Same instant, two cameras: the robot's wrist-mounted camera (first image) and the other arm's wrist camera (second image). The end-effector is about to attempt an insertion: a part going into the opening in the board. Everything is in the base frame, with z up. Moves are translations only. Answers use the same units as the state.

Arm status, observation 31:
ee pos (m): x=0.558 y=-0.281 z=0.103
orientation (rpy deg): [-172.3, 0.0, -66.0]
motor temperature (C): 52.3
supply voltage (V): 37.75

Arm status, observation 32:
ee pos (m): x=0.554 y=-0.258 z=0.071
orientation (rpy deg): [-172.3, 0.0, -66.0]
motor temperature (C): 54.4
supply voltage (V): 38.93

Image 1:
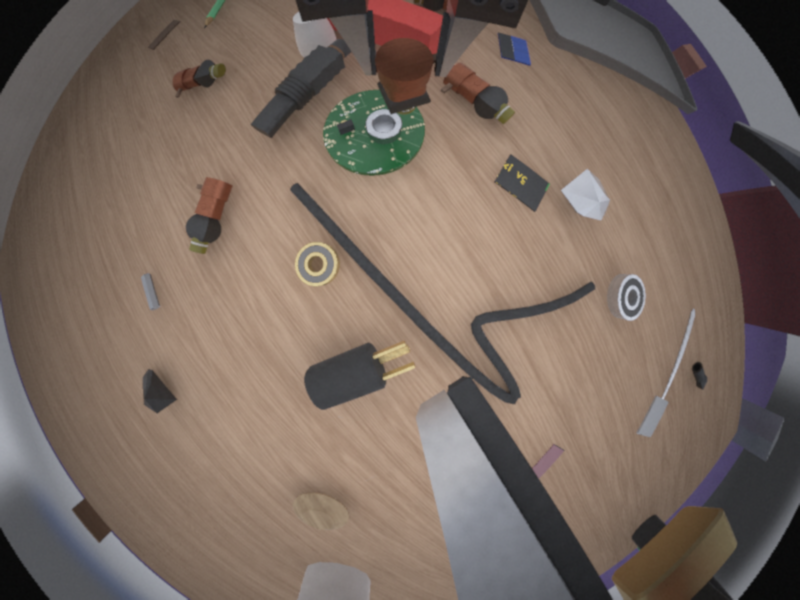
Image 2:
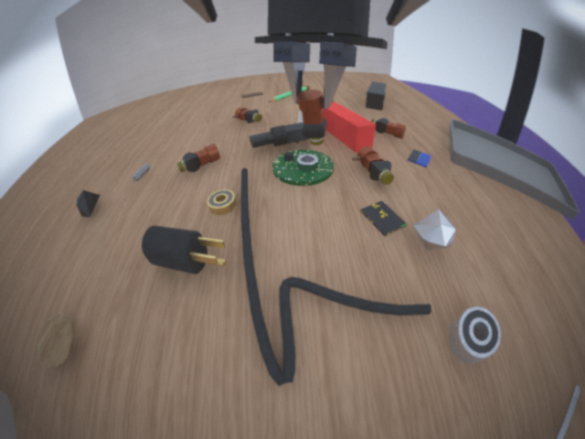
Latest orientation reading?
[-172.3, 0.0, -66.0]

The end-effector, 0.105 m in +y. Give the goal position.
x=0.554 y=-0.153 z=0.071
